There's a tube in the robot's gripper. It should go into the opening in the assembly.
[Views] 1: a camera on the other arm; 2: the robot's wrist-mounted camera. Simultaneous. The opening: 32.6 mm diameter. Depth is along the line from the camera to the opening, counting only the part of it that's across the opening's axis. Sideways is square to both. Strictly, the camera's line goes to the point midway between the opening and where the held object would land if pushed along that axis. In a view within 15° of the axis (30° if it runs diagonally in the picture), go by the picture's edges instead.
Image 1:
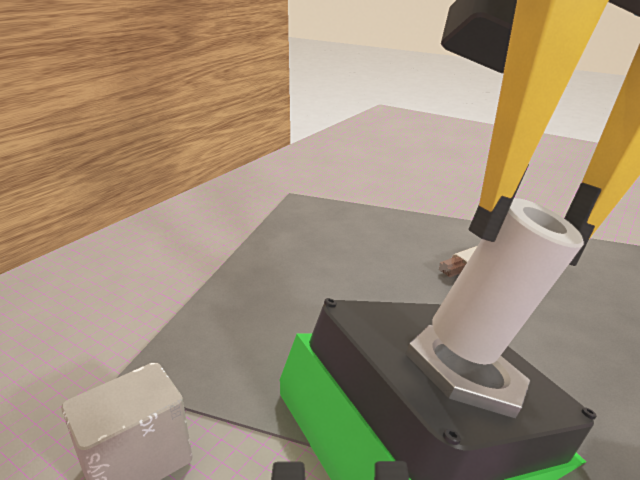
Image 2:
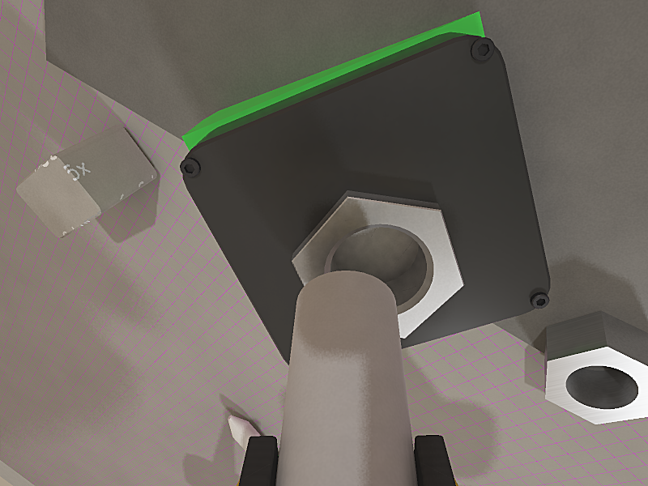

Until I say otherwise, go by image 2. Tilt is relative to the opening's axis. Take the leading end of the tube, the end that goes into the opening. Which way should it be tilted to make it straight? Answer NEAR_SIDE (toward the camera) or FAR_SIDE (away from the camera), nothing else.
FAR_SIDE

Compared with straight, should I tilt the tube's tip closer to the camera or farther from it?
Farther from the camera.

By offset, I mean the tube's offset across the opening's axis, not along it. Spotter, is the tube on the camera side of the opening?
No

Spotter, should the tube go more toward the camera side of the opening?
Yes

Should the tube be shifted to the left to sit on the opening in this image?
No

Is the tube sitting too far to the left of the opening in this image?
Yes

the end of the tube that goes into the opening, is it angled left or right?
right
